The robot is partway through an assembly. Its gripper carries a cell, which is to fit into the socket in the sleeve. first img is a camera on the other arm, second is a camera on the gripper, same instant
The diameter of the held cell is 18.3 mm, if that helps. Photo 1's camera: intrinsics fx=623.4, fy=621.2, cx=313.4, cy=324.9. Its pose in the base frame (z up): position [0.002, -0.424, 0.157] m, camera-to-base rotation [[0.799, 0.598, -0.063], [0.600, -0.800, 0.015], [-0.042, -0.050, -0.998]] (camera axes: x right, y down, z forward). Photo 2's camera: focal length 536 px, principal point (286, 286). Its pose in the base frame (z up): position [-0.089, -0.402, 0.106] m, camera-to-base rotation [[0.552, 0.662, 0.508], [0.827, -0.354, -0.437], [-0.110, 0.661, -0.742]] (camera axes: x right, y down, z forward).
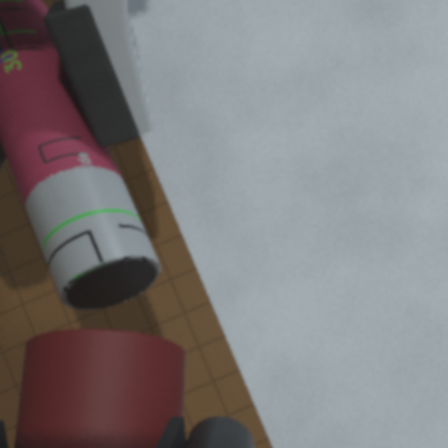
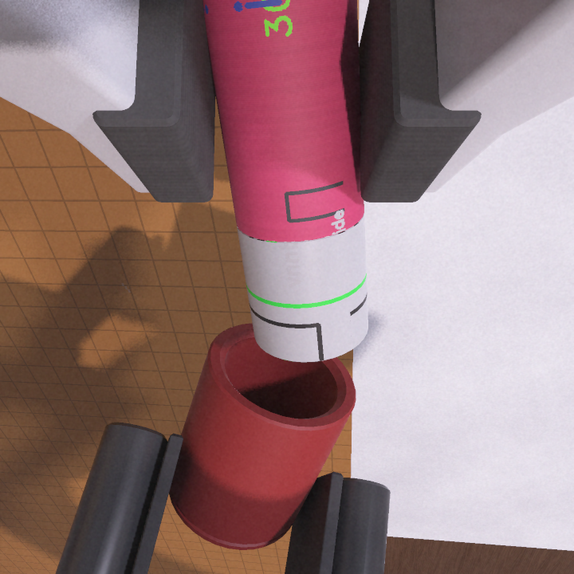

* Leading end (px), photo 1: (113, 285)
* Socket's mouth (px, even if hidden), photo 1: (108, 348)
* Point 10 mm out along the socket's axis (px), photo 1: (112, 296)
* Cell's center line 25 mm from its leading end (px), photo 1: (67, 175)
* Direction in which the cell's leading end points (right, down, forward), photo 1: [0.43, 0.86, -0.26]
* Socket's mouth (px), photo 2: (284, 369)
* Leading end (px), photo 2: (311, 328)
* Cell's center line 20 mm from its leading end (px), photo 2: (299, 212)
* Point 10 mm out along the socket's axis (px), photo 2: (303, 324)
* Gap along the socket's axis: 11 mm
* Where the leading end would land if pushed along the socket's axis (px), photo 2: (288, 379)
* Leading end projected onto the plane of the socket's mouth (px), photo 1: (108, 345)

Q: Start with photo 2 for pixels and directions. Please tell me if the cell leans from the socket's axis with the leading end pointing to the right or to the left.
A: Right

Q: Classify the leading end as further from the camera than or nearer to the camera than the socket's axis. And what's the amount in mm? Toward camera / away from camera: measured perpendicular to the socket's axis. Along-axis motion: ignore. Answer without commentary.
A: 2 mm nearer

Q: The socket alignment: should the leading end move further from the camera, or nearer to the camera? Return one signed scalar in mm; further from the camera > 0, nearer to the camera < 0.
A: +2
